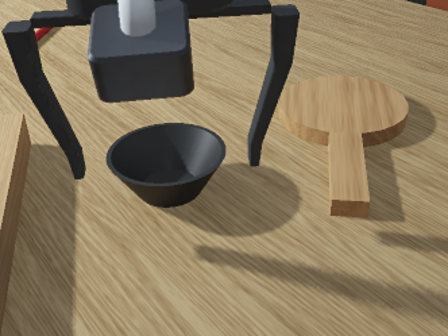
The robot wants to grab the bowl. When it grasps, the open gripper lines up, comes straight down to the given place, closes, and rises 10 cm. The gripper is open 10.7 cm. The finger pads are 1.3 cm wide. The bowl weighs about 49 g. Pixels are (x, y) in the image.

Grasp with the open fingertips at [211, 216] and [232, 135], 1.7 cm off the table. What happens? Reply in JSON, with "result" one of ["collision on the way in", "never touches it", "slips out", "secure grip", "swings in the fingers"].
{"result": "slips out"}
